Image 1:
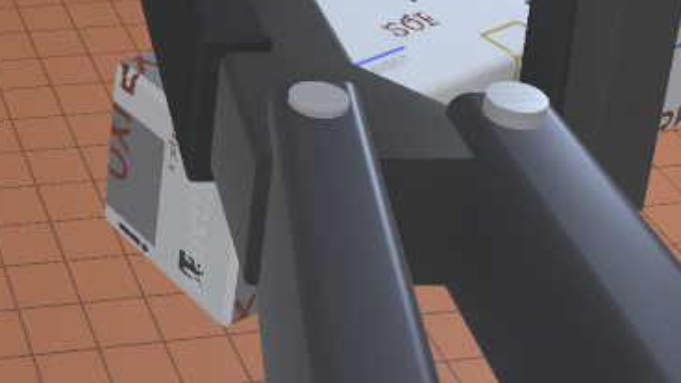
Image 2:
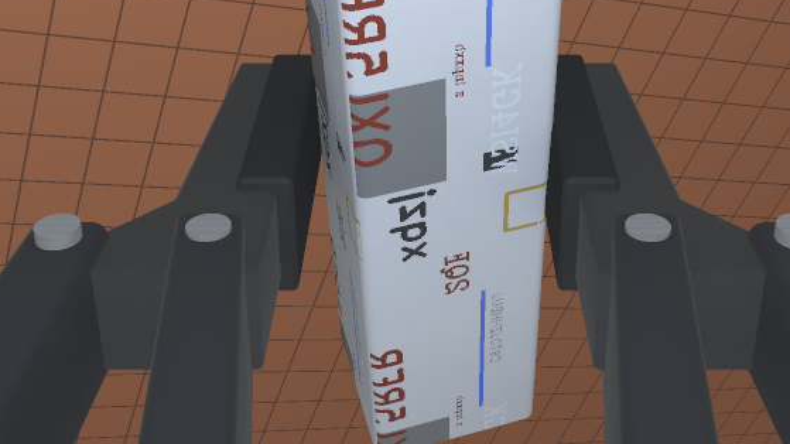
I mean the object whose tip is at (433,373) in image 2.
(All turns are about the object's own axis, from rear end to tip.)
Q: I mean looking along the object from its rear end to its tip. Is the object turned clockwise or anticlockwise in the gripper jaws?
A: Anticlockwise

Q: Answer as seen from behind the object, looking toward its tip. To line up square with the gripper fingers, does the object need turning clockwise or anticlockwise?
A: Clockwise

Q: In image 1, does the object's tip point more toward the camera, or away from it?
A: Toward

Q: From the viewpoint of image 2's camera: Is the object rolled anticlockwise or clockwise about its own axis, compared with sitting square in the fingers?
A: Anticlockwise

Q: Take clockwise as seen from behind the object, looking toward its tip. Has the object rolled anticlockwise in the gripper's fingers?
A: Yes
